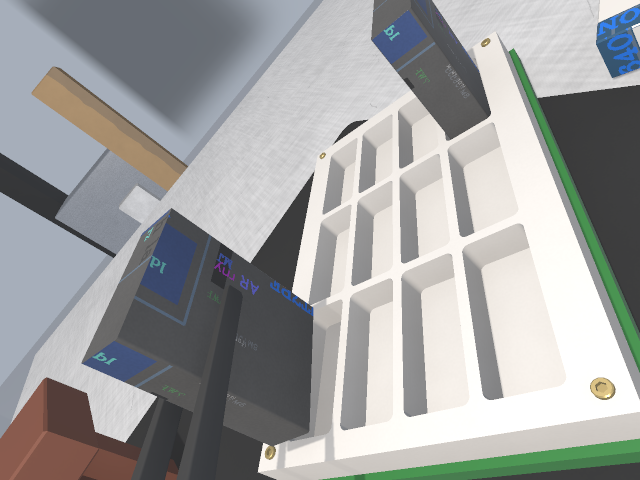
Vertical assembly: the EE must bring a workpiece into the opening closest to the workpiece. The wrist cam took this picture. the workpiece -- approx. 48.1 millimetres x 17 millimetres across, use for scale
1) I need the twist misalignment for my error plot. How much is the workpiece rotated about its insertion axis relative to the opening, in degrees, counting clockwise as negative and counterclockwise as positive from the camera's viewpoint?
7°
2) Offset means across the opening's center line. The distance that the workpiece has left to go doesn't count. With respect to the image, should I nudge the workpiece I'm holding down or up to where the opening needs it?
up
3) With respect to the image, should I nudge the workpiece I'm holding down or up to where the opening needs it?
up
